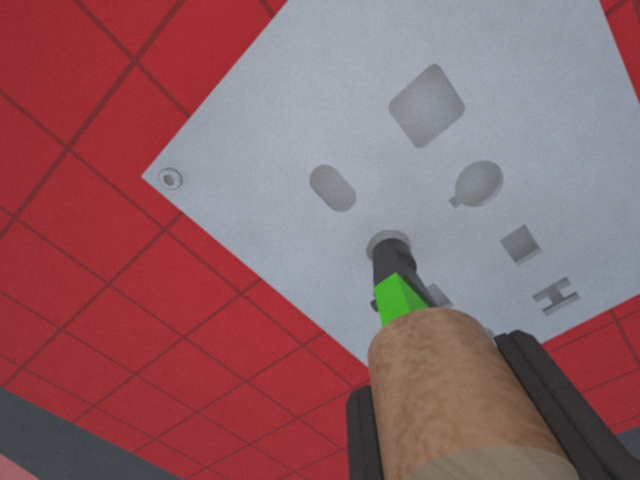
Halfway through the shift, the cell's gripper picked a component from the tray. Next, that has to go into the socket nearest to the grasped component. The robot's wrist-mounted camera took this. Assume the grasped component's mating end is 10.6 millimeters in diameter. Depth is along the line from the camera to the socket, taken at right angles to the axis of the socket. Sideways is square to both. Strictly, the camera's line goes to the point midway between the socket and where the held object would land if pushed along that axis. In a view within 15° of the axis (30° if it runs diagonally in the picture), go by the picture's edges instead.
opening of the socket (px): [388, 249]
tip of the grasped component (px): [390, 254]
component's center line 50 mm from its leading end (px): [458, 439]
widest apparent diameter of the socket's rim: 43 px
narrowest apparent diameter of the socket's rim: 36 px
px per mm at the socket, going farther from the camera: 3.0
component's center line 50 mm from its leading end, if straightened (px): [456, 438]
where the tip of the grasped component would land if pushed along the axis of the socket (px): [388, 250]
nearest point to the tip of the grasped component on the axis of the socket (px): [390, 254]

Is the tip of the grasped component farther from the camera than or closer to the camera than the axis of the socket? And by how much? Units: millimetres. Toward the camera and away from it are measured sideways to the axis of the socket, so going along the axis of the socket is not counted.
0.0 mm
